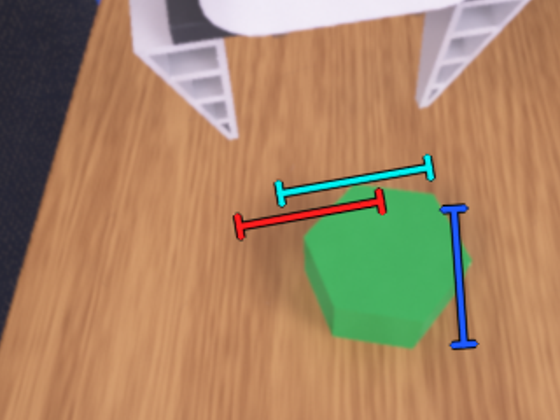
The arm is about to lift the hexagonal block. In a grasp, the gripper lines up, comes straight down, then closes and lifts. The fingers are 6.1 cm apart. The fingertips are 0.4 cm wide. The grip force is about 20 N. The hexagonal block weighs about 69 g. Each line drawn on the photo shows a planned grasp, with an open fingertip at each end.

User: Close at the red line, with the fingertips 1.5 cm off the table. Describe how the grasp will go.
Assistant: A finger hits the hexagonal block on the way in.
